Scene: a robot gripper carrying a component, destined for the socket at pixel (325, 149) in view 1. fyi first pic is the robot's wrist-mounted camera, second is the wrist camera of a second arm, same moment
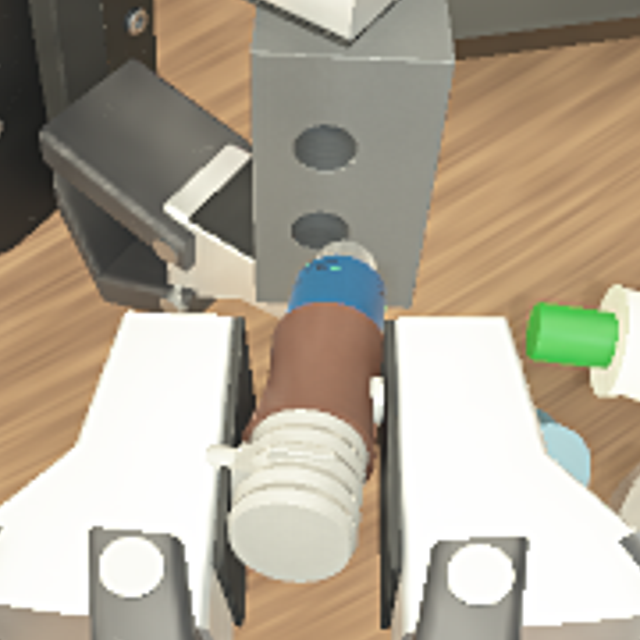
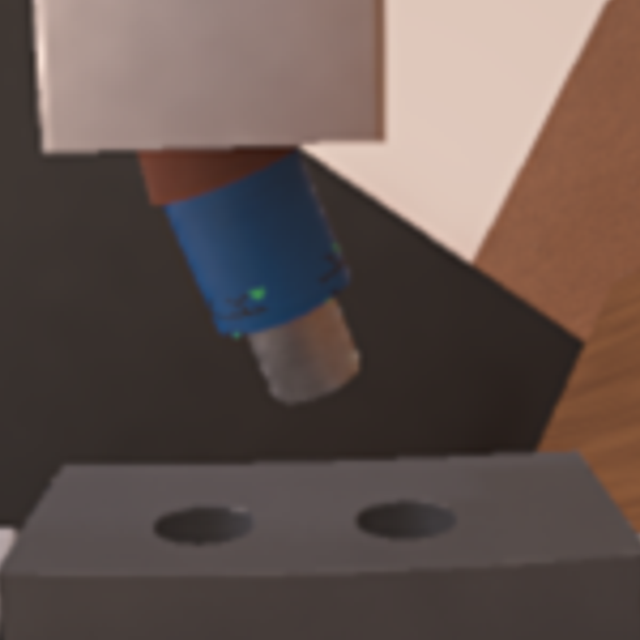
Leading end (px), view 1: x=345, y=264
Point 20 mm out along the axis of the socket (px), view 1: x=320, y=296
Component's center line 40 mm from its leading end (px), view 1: x=290, y=539
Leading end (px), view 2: x=318, y=379
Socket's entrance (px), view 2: x=204, y=524
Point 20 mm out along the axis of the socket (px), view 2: x=187, y=238
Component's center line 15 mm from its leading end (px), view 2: x=233, y=182
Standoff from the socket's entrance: 9.5 mm
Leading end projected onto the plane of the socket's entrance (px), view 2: x=322, y=507
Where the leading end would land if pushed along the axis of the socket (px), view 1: x=346, y=200
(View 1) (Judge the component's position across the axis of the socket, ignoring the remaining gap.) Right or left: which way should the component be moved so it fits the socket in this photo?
left
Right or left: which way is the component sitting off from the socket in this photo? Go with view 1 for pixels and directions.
right
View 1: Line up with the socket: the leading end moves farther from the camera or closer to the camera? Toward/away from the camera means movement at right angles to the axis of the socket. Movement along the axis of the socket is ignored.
Closer
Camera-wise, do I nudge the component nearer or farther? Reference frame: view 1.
nearer
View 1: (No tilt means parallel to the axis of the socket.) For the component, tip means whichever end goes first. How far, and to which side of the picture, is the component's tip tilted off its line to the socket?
6° to the right
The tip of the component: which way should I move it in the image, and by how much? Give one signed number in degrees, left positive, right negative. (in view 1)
6°
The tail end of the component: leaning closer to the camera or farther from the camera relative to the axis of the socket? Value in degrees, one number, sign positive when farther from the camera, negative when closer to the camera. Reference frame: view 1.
-20
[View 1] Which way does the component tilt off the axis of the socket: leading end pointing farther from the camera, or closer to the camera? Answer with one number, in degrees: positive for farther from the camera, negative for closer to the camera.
20
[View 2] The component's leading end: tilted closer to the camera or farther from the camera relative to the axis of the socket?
Farther
